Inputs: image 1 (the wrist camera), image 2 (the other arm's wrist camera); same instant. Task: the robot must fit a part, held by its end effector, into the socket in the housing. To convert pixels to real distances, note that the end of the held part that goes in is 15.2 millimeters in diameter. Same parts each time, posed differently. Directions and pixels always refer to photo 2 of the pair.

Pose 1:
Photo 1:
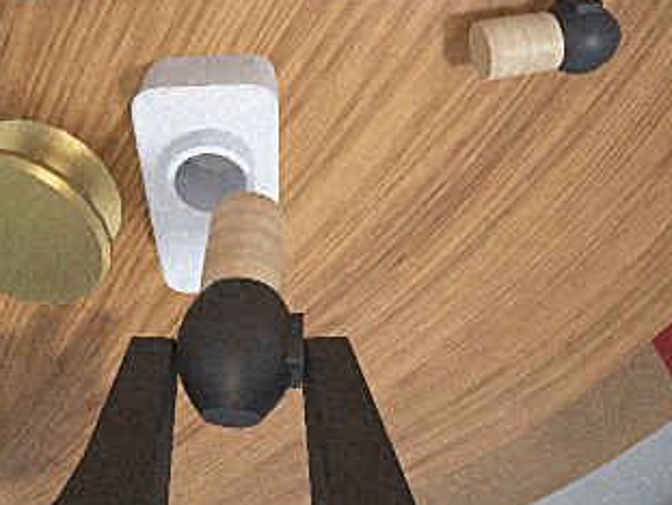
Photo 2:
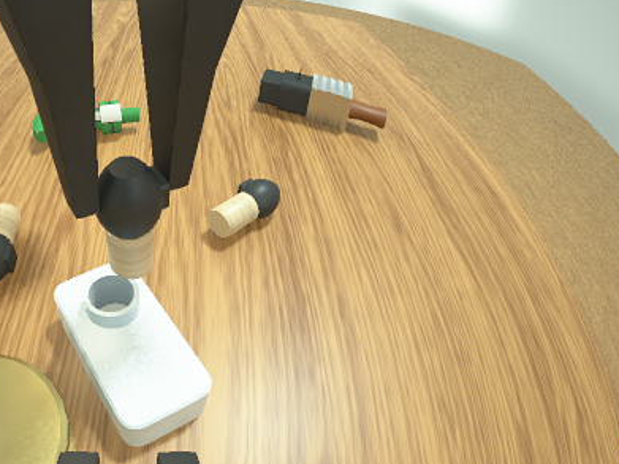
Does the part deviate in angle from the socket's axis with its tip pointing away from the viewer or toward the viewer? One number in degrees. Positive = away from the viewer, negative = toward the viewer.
6.6
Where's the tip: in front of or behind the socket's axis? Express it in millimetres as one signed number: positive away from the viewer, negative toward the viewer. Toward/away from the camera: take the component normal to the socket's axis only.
3.4
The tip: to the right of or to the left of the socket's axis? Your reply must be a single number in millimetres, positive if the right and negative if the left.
8.1

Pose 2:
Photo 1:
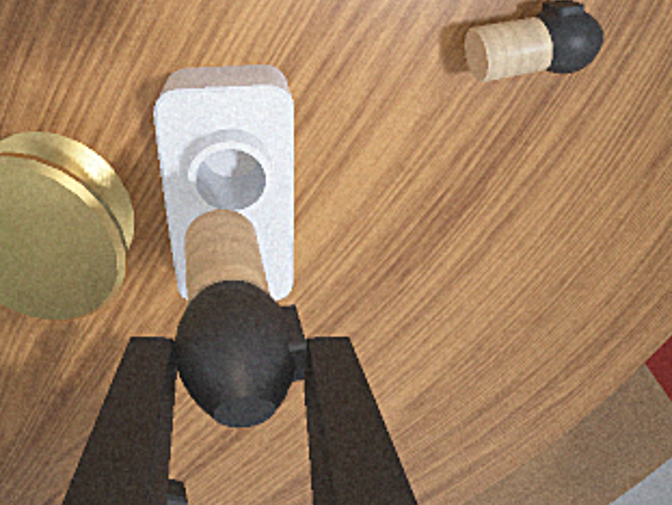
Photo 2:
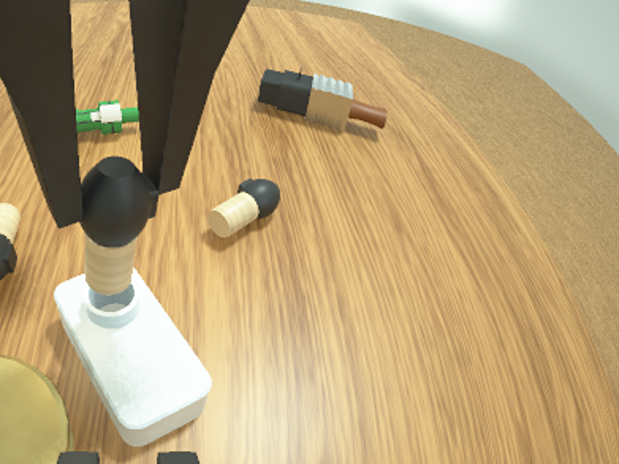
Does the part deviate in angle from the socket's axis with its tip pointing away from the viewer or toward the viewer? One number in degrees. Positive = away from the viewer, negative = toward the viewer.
1.2
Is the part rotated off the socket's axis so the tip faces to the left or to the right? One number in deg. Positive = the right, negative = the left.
-7.2
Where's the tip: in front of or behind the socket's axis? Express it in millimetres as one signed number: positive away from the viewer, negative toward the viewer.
-5.4

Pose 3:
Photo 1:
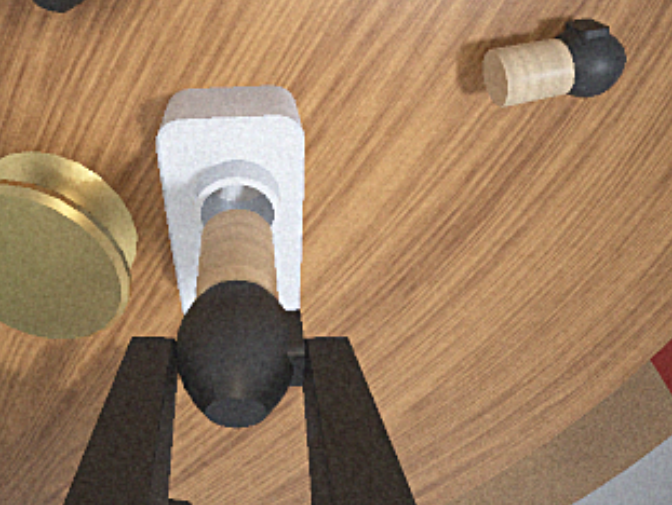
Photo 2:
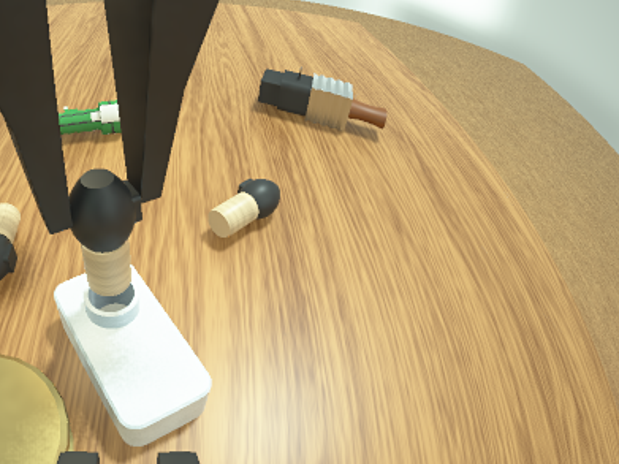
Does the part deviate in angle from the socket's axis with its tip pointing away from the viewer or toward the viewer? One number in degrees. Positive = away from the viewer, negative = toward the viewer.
0.0
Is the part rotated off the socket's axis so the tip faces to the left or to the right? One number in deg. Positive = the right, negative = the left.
0.0
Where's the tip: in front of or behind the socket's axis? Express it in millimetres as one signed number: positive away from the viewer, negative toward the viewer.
0.0
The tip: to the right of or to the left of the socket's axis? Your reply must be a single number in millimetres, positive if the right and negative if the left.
0.0

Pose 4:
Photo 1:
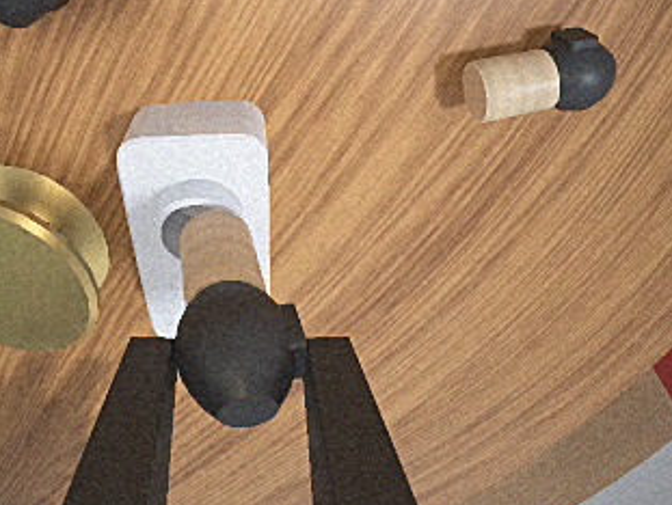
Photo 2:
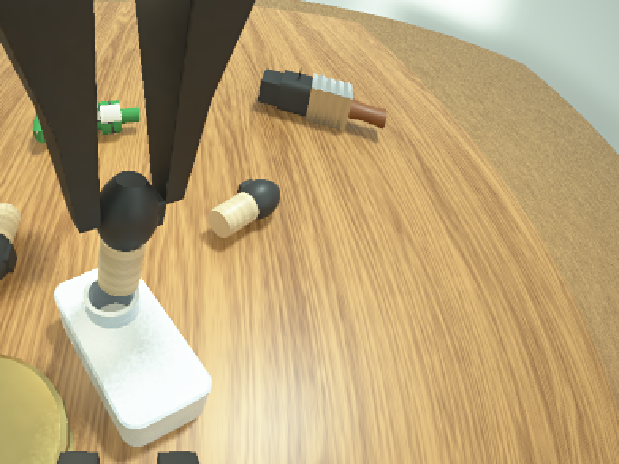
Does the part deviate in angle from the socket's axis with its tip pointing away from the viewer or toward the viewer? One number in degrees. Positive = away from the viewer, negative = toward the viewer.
-3.0
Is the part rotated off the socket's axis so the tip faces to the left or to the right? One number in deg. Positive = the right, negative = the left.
-8.5
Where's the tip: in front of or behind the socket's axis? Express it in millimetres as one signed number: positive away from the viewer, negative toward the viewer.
2.9
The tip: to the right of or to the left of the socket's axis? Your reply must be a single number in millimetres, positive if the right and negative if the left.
3.1
